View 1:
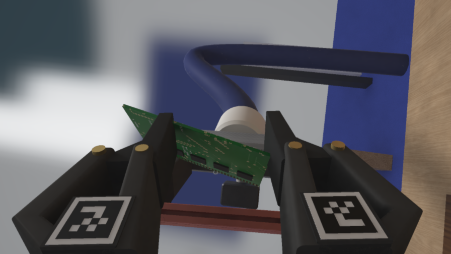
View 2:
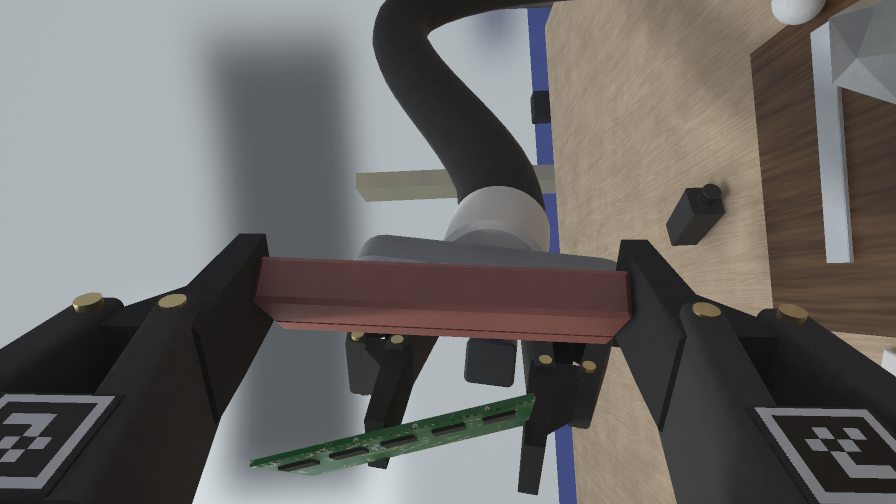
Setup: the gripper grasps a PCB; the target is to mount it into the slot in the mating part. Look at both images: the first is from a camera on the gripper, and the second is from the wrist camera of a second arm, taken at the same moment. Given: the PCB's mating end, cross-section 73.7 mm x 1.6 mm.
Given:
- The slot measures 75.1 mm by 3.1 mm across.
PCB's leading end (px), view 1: (202, 165)
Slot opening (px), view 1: (217, 215)
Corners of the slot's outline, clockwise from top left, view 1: (157, 208), (281, 218), (281, 223), (156, 213)
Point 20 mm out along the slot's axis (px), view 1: (214, 210)
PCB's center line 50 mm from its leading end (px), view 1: (193, 130)
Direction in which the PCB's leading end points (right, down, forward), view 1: [0.00, 0.45, 0.89]
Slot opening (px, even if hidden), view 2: (444, 316)
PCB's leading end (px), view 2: (392, 429)
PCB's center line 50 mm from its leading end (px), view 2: (419, 447)
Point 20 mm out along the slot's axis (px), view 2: (446, 335)
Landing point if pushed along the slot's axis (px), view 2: (388, 427)
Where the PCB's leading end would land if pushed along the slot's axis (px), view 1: (203, 168)
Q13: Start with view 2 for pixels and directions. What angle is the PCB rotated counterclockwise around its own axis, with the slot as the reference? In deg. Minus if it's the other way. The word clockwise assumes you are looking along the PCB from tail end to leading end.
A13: -16
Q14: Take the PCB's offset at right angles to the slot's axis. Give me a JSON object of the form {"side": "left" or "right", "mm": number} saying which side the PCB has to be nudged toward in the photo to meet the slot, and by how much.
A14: {"side": "right", "mm": 13.2}
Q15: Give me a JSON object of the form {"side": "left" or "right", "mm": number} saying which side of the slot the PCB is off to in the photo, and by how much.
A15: {"side": "left", "mm": 13.2}
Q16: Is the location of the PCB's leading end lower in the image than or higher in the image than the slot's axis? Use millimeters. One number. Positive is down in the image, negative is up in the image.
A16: 27.5
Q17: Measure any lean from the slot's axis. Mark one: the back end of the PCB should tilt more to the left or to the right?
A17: left
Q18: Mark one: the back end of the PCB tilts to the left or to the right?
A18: right
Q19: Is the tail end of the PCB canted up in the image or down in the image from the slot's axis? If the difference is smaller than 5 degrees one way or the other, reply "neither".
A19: neither
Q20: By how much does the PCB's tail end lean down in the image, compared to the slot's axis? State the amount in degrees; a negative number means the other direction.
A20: 1
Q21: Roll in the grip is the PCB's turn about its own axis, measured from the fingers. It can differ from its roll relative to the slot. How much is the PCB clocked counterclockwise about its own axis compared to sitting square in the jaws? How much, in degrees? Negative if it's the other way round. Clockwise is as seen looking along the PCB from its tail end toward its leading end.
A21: -21
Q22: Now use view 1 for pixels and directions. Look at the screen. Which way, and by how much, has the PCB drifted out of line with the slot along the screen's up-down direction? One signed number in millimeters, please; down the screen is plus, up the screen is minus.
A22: -29.1 mm
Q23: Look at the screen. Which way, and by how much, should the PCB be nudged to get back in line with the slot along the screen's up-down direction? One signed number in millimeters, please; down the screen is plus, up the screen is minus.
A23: +29.1 mm
